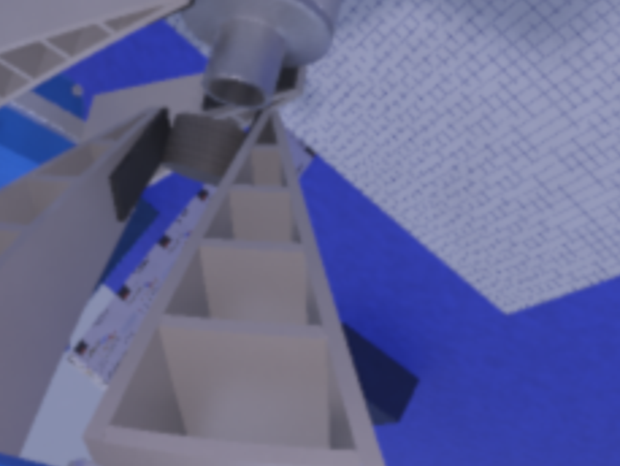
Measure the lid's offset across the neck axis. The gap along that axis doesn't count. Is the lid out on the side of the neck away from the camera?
Yes

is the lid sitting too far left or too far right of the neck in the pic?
too far left

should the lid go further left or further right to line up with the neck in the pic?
further right

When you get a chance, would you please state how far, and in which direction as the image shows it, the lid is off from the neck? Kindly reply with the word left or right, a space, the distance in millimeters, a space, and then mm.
left 2 mm

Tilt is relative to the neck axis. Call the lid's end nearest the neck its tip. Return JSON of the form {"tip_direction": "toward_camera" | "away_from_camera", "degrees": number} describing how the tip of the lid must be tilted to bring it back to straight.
{"tip_direction": "away_from_camera", "degrees": 7.5}
